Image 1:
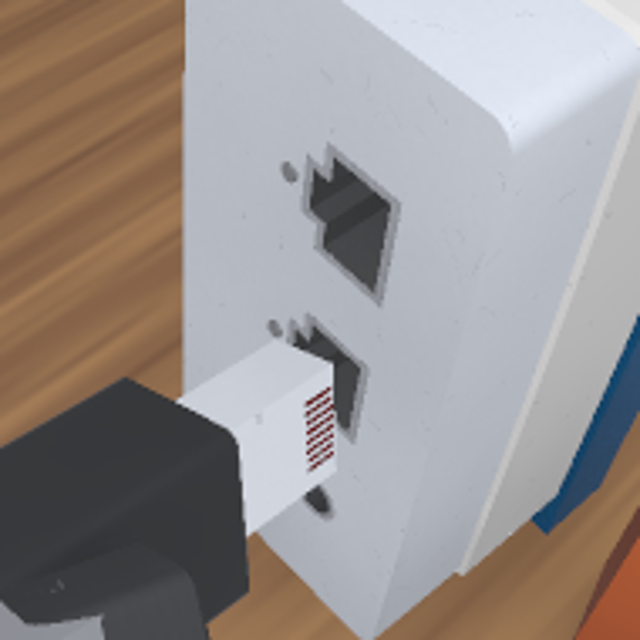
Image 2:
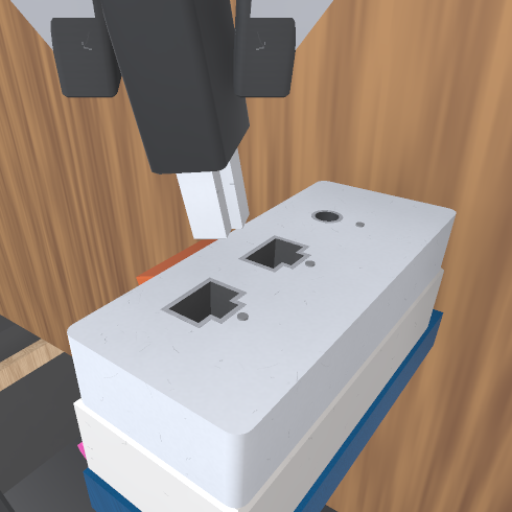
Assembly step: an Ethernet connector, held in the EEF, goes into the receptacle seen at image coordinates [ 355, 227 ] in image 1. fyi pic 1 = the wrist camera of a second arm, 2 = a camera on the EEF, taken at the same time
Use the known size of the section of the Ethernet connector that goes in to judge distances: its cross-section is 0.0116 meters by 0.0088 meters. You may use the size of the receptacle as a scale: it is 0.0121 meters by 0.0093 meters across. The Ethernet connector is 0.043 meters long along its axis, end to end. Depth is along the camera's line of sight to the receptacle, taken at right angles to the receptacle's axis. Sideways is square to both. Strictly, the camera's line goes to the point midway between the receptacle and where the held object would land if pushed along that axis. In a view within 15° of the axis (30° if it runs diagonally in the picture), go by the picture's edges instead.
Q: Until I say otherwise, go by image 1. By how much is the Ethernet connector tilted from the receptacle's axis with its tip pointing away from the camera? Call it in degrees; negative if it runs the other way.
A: 13
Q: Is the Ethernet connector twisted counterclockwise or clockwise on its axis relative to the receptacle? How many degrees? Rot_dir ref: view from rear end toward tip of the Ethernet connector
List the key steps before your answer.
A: Across its tip, its midline runs from (271, 388) to (346, 422)
Matched to the receptacle, that would run from (273, 375) to (344, 435)
So it's rolled about 20° counterclockwise
=> counterclockwise, 20°
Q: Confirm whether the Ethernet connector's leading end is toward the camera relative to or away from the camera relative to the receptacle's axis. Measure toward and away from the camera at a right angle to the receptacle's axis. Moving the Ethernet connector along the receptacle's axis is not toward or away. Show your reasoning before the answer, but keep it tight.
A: Image 1: tip at (308, 404), receptacle at (355, 227)
Image 2: tip at (219, 222), receptacle at (204, 301)
Let g be the gap along the axis, d the offset away from image 1's camera, and s the offset downward in image 1
s ≈ 10.7 mm
In image 1 it looks 12.1 mm out along the axis: 0.86 g + 0.51 d - 0.03 s = 12.1
In image 2 it looks 3.2 mm across the axis (right is positive): 0.92 d - 0.39 s = 3.2
Solving: g = 9.7 mm, d = 8.0 mm
=> away
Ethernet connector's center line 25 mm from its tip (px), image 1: (98, 544)
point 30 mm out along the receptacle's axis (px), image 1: (75, 406)
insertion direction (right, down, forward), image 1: [0.74, -0.46, 0.49]
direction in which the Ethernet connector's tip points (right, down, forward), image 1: [0.66, -0.35, 0.67]
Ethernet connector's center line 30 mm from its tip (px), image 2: (182, 60)
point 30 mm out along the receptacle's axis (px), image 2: (201, 134)
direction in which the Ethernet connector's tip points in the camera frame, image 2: [0.22, 0.74, 0.63]
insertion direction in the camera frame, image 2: [0.02, 0.83, 0.55]
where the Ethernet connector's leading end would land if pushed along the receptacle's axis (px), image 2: (219, 265)
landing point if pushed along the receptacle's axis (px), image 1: (385, 349)
